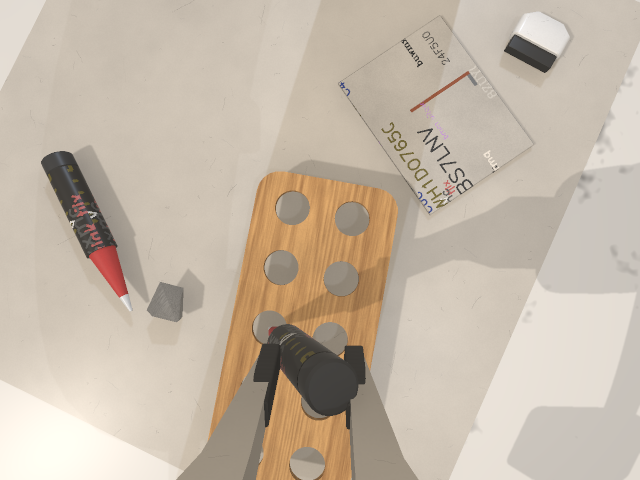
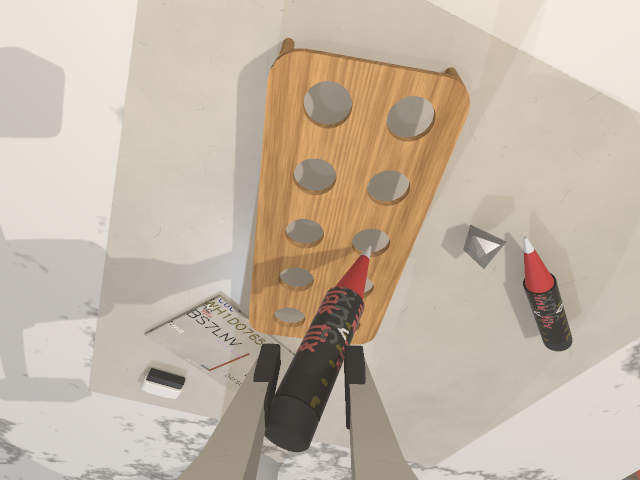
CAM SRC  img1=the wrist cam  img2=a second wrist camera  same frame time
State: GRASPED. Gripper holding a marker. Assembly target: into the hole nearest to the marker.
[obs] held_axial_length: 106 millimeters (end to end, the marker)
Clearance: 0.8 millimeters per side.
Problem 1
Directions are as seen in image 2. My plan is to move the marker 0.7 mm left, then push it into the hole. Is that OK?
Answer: No. That move goes the wrong way. Tilt the marker's back end 19° right and 5° to the far side, pivoting on its leading end. Shift the marker 0.7 mm right. Then guide it straight in.
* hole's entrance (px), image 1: [269, 328]
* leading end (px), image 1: [269, 328]
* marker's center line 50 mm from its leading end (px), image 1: [291, 348]
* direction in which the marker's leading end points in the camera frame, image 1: [-0.30, 0.02, 0.95]
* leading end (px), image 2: [369, 247]
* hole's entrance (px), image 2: [370, 243]
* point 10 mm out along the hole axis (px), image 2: [371, 256]
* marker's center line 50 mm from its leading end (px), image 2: [337, 317]
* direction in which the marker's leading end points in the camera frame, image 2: [0.36, -0.59, 0.72]
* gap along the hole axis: 2.3 mm
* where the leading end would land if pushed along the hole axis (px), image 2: [369, 244]
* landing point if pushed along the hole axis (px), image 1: [270, 327]
